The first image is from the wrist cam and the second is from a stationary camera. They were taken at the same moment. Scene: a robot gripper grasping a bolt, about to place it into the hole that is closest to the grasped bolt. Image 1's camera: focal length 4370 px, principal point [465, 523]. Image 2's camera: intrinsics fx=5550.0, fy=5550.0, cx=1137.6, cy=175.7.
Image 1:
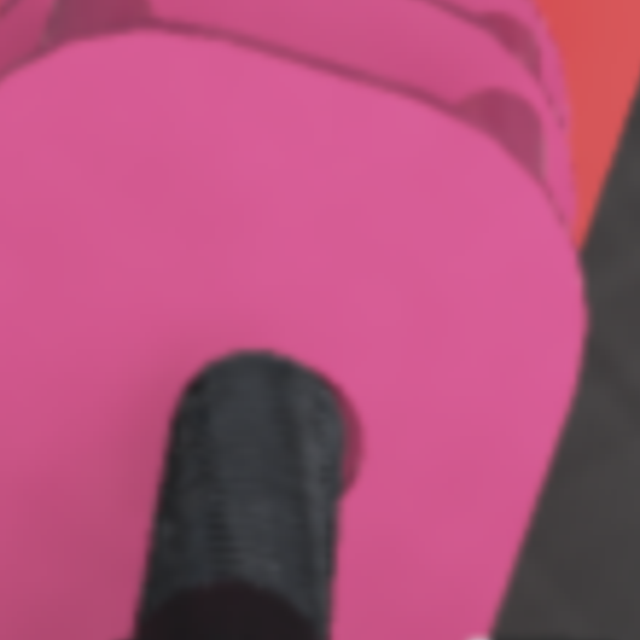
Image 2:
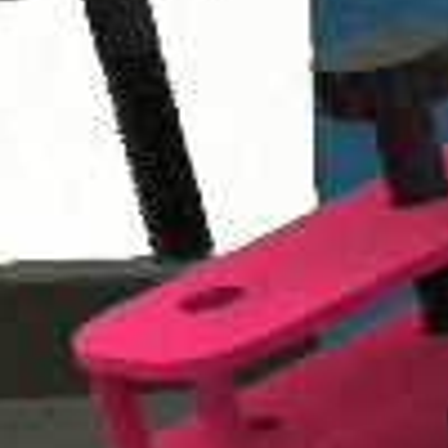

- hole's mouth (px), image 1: [273, 444]
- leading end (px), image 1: [258, 428]
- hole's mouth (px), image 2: [212, 299]
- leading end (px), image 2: [184, 255]
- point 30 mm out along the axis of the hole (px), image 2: [150, 67]
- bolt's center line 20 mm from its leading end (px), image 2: [142, 100]
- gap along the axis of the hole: 7.2 mm
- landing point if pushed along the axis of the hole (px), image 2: [198, 310]
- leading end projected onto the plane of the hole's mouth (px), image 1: [264, 373]
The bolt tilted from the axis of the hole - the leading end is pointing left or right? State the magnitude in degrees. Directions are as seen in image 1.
0°
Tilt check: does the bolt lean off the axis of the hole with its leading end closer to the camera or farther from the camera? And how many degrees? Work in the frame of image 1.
0°
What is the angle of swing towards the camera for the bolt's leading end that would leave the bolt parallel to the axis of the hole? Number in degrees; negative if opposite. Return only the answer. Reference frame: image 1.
0
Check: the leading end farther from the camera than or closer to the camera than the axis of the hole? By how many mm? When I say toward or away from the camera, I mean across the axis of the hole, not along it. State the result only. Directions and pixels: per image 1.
3.4 mm closer
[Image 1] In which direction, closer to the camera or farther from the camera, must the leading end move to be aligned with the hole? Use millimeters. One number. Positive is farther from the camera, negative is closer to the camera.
+3.4
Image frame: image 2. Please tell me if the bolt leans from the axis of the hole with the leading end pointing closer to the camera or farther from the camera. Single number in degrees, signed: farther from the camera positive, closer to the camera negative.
0
